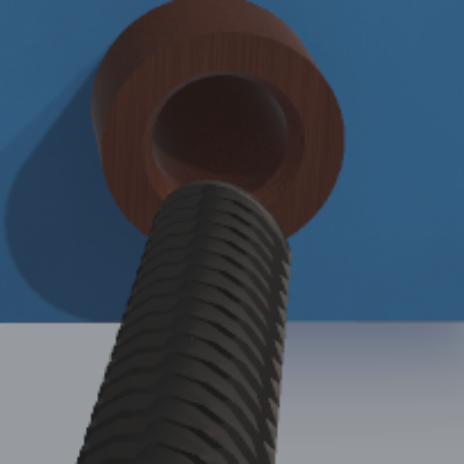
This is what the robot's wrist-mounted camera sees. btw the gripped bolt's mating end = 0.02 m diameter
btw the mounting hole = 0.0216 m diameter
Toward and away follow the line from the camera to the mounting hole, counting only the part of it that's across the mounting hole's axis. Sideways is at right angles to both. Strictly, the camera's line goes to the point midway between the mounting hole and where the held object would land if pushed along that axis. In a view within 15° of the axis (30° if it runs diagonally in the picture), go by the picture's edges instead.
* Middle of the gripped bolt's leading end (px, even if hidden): (220, 245)
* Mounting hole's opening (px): (223, 146)
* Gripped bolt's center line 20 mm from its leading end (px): (201, 338)
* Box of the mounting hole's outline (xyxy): [154, 82, 291, 209]
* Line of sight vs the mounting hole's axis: 37°
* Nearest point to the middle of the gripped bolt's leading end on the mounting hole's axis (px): (247, 204)
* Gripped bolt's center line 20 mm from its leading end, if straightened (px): (262, 363)
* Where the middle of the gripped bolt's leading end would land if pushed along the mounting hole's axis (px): (198, 185)

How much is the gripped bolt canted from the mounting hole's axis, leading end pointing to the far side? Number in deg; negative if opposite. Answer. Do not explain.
14

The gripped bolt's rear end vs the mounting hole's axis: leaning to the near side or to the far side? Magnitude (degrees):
14° to the near side

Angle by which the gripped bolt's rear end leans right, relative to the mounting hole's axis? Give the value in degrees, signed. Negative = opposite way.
-17

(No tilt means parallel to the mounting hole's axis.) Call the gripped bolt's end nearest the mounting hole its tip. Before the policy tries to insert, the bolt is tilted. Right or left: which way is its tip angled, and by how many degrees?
Right, 17 degrees

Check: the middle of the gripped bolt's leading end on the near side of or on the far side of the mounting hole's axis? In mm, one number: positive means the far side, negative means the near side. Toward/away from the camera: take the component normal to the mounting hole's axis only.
5

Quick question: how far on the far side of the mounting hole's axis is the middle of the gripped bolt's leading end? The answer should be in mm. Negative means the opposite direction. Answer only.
5

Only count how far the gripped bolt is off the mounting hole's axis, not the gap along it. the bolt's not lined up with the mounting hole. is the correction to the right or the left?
to the right

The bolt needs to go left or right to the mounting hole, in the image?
Right
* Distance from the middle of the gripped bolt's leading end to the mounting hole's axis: 7 mm
